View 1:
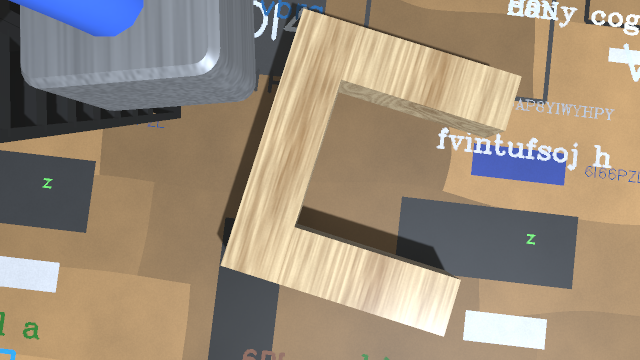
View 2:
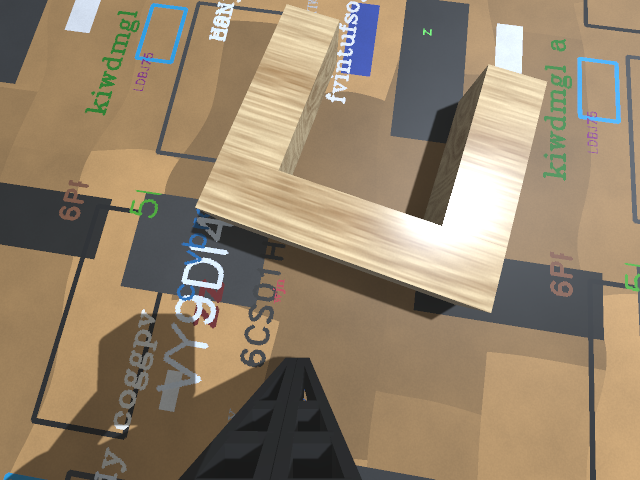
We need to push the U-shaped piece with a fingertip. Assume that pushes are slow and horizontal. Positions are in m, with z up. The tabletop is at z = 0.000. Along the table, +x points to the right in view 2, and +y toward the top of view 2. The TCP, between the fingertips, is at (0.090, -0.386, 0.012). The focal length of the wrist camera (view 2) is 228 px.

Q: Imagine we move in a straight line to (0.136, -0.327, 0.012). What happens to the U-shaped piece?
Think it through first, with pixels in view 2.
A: The push goes from (297, 367) to (400, 228).
In view 2, it goes mostly up.
The center of mass is at (365, 174).
The push's line passes right of the center of mass.
Pushing up, right of the center of mass, turns it counterclockwise.
Answer: It slides, and turns counterclockwise by about 15° (seen from above).
